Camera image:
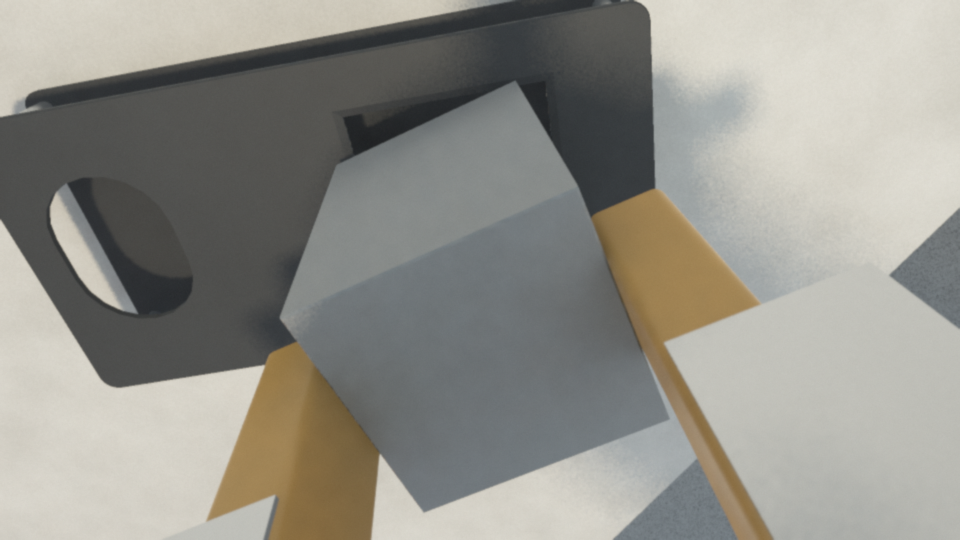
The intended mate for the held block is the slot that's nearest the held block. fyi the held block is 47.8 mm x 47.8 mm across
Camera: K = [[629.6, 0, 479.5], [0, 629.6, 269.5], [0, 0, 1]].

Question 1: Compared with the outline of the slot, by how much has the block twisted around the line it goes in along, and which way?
Anticlockwise, 14.4°.
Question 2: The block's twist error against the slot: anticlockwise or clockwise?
The twist error is anticlockwise.
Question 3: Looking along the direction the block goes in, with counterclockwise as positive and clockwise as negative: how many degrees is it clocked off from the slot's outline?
14.4°
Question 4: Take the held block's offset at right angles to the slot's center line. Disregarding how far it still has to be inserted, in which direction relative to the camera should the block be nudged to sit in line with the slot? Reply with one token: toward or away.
toward
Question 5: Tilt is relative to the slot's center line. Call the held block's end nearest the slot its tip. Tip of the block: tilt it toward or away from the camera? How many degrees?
Toward, 2.2°
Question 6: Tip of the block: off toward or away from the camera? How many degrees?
Away, 2.2°
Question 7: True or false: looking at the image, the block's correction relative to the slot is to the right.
False
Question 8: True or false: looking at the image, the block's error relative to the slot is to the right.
True
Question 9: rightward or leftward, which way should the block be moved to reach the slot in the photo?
leftward
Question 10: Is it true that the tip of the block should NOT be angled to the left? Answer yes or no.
yes
